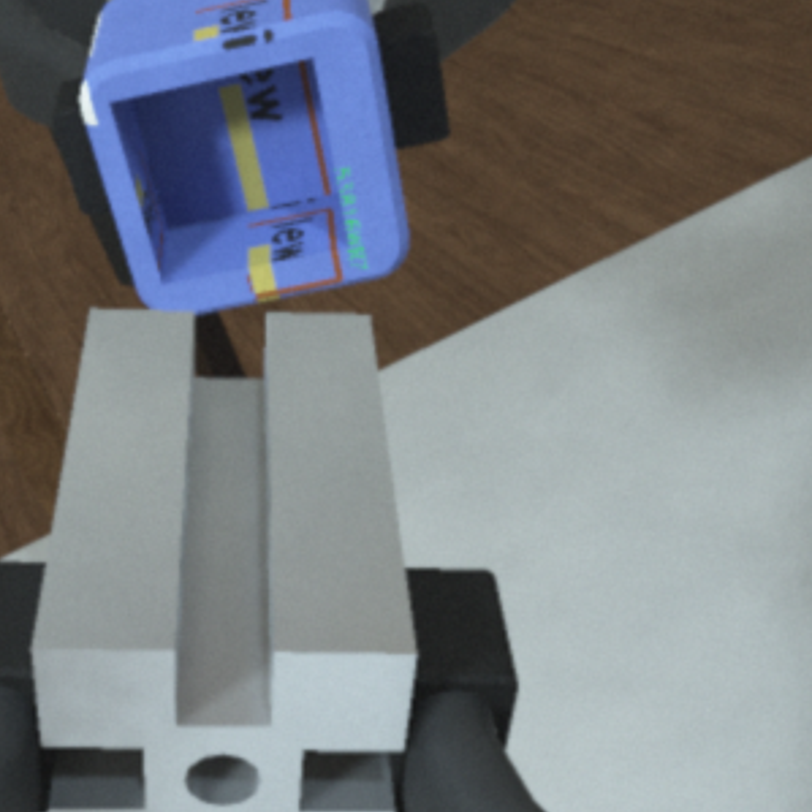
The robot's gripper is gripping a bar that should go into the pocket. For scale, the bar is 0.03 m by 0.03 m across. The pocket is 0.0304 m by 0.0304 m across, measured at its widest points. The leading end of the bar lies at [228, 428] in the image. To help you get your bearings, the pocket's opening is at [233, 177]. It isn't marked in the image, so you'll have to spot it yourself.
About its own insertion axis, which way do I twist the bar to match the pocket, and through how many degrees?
Counterclockwise, through 14 degrees.

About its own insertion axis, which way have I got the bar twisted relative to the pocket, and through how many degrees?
Clockwise, through 14 degrees.

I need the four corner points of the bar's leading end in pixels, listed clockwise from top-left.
[90, 308], [369, 314], [350, 533], [102, 529]

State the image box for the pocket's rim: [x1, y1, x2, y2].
[108, 57, 350, 284]

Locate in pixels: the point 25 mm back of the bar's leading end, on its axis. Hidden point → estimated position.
[226, 568]

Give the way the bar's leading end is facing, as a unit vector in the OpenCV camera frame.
[-0.01, -0.64, 0.77]

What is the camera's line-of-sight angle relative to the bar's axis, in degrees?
34

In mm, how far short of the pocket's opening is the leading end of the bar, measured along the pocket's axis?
67.4 mm

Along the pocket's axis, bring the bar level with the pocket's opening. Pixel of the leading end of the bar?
[232, 177]
